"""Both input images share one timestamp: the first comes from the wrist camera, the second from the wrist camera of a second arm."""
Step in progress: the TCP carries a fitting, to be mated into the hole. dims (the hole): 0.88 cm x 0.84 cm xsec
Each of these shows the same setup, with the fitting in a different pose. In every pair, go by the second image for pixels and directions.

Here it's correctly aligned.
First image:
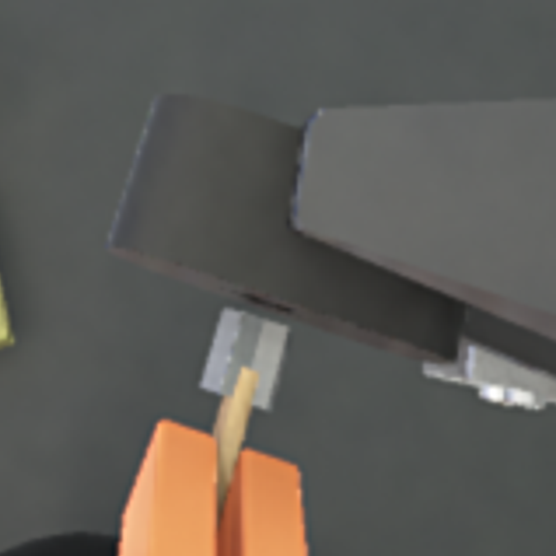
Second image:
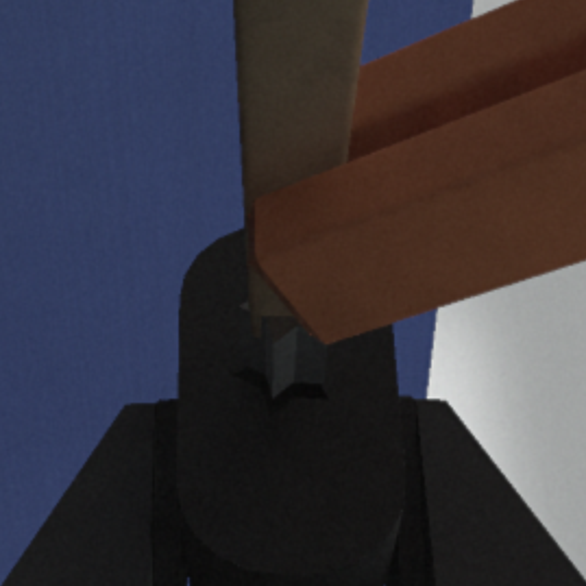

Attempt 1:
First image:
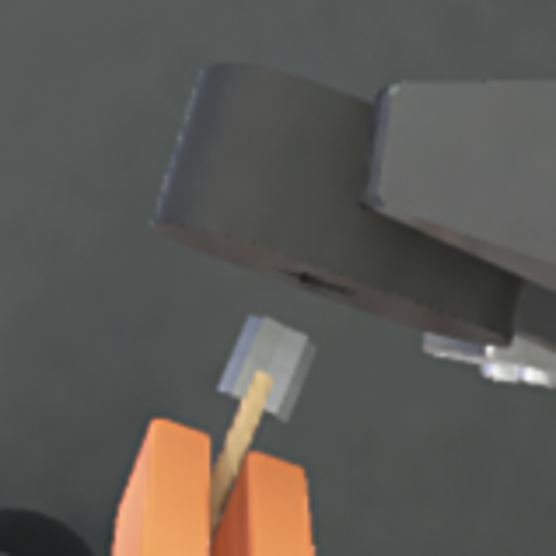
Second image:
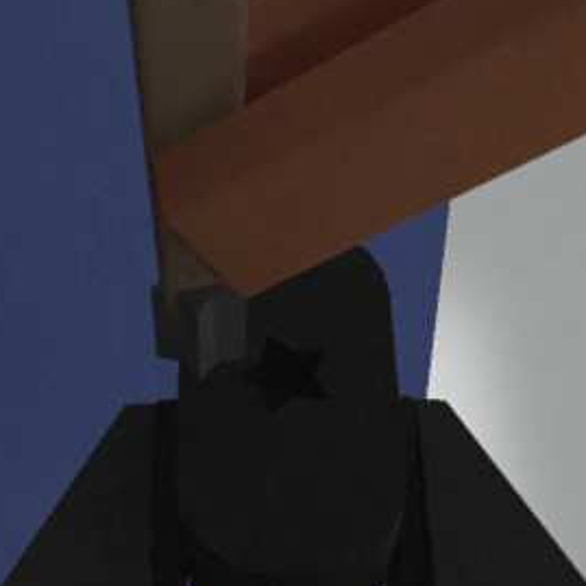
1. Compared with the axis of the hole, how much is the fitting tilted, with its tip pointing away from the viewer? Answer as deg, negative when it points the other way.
-7.8
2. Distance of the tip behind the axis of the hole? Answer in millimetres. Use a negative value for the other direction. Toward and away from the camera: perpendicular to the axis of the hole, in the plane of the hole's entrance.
0
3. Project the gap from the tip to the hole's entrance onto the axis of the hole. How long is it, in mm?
5 mm
